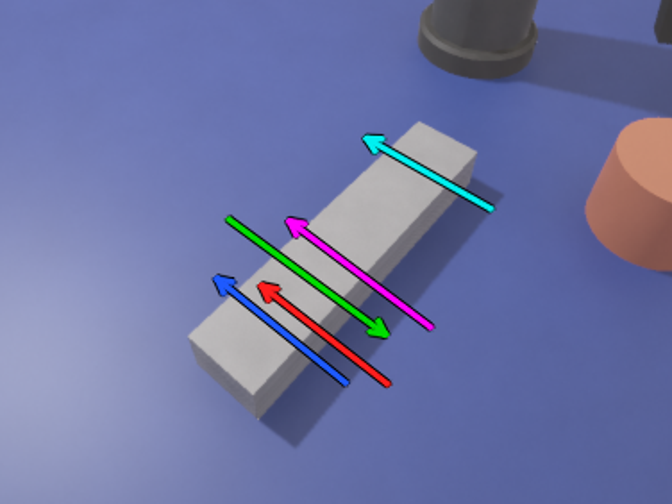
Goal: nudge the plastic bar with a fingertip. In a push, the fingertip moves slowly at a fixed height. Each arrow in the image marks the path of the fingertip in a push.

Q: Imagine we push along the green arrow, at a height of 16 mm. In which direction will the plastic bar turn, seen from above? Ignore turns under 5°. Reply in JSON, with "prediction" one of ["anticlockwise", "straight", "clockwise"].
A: {"prediction": "anticlockwise"}
